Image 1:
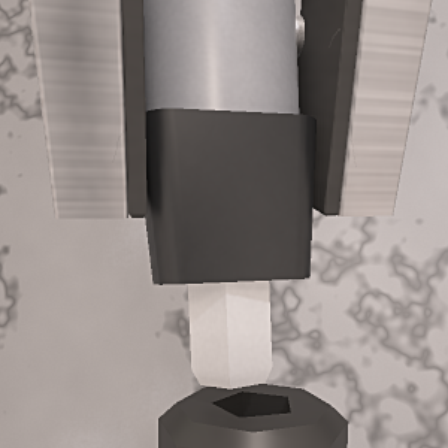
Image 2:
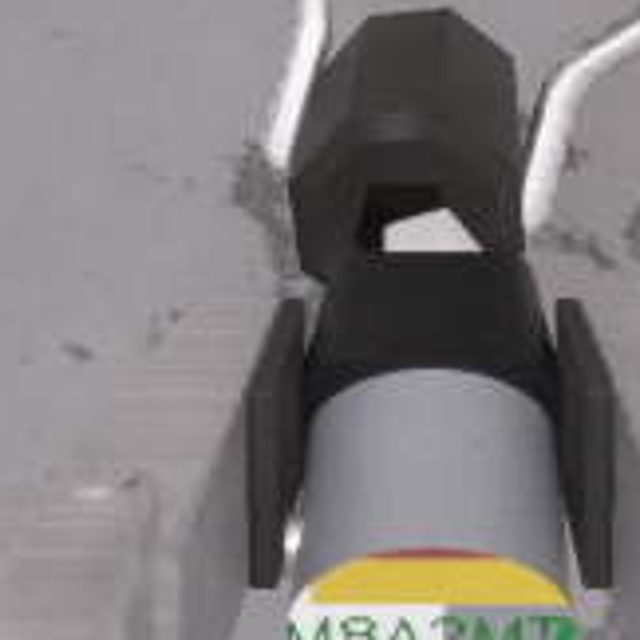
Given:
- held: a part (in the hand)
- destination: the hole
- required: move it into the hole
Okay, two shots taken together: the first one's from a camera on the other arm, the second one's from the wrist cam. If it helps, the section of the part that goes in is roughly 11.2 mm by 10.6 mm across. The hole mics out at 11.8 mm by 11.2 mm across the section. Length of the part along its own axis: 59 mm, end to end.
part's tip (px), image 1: [233, 381]
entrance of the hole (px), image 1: [254, 403]
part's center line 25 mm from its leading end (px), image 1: [226, 204]
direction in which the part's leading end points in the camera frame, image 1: [0.04, 1.00, 0.03]
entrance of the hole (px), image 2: [405, 227]
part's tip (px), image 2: [431, 245]
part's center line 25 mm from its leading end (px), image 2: [431, 377]
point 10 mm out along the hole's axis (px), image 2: [400, 267]
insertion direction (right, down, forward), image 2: [0.04, -0.38, 0.92]
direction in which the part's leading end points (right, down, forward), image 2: [0.00, -0.46, 0.89]
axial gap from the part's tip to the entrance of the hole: 3 mm
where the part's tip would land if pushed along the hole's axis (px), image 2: [432, 232]
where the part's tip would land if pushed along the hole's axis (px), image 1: [233, 403]
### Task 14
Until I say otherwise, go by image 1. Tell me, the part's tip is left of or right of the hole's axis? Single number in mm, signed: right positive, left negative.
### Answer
-3
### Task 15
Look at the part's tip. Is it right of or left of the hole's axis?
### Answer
left
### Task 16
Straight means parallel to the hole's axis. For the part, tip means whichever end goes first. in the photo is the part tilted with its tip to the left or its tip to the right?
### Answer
right
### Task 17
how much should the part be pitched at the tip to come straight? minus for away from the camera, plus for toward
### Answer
-4.1°
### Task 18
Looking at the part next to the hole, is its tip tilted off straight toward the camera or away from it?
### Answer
Its tip is tilted off toward the camera.
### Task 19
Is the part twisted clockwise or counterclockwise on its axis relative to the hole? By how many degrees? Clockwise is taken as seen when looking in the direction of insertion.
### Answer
16.0° counterclockwise
